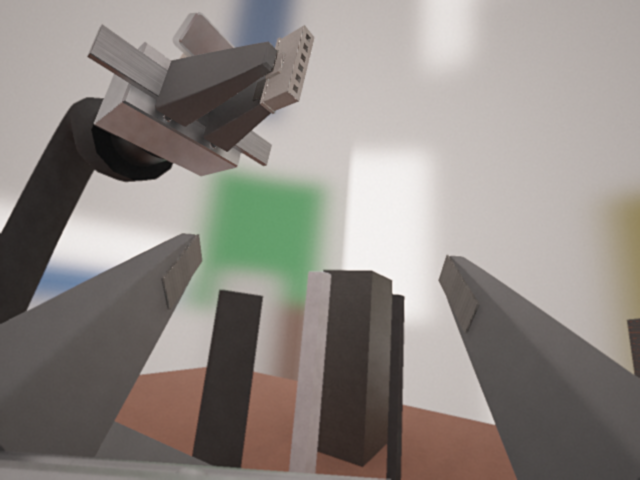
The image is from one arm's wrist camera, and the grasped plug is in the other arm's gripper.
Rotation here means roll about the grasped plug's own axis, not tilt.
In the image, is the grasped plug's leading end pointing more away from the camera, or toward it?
Toward
